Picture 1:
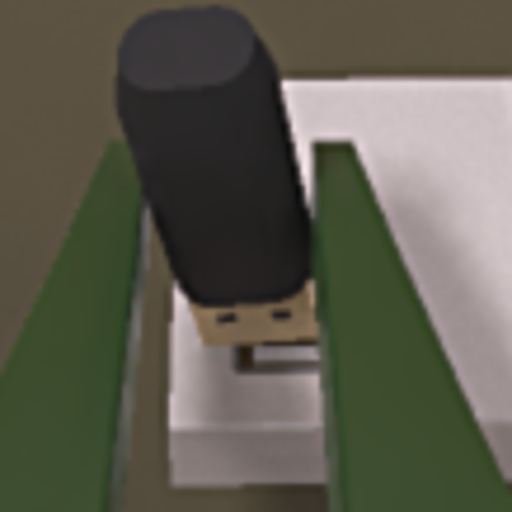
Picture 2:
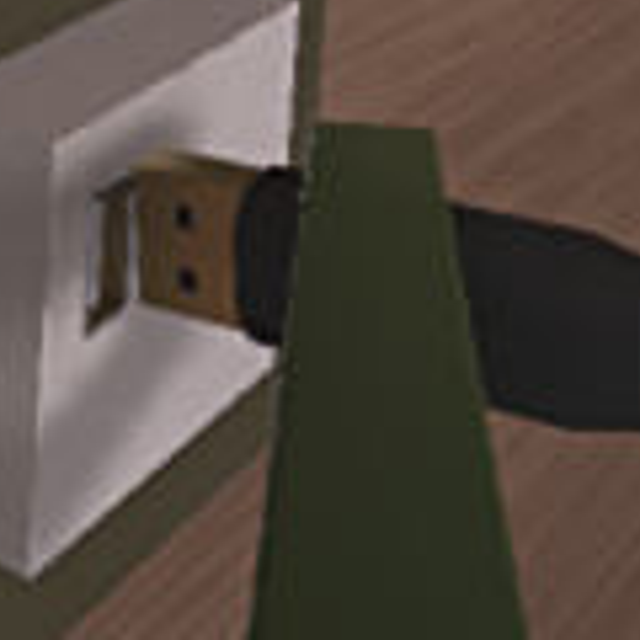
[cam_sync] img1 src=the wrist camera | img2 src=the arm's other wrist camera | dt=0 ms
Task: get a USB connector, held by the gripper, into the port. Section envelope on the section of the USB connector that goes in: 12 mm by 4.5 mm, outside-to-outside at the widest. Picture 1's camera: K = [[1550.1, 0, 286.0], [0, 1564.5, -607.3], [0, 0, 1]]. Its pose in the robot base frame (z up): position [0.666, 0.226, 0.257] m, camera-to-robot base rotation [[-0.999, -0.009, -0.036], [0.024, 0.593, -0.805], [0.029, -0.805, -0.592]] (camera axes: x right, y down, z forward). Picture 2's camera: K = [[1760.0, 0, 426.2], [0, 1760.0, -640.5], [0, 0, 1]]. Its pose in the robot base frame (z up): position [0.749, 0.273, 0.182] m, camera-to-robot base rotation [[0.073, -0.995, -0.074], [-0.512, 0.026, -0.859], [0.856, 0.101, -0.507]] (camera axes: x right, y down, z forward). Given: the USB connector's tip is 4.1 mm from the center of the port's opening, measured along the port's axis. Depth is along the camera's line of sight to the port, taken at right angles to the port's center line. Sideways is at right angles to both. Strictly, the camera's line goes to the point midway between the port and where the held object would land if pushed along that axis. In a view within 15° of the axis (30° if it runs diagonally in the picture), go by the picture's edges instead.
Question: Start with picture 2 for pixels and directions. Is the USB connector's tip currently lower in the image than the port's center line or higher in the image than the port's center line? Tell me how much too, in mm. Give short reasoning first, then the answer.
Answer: Tip at [149, 223], port at [109, 251]
Gap along the axis ≈ 4.1 mm
Pushed straight in, it lands at [113, 207]
Its miss has a component of 42.0 px up in the image
Scale that way ≈ 12.82 px/mm
Offset = 42.0 / 12.82 = 3.3 mm
Answer: 3.3 mm higher
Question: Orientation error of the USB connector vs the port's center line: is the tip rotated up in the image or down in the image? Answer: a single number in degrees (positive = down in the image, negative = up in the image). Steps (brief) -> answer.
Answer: Tip at [149, 223]
30 mm back along its center line: [451, 297]
If it were straight, that would be at [447, 357]
The difference has a component of 55.8 px up in the image
At about 14.32 px/mm, that's 55.8 / 14.32 = 3.9 mm
Its back end leans asin(3.9 / 30) = 7° that way, so its tip points down in the image
Answer: 7
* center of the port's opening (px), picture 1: [300, 339]
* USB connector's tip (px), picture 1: [261, 319]
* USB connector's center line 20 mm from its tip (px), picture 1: [233, 217]
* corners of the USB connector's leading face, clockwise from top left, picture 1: [203, 299], [321, 291], [322, 339], [201, 348]
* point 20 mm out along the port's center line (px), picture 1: [307, 243]
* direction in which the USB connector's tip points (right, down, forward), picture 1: [0.12, 0.81, 0.58]
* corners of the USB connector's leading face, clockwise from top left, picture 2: [129, 165], [162, 143], [169, 280], [136, 305]
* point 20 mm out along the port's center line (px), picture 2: [295, 338]
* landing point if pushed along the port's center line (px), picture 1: [261, 337]
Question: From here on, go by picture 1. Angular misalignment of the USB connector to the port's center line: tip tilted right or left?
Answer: right
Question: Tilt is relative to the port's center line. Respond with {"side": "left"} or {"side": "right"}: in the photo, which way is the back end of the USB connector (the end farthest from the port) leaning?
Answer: {"side": "left"}
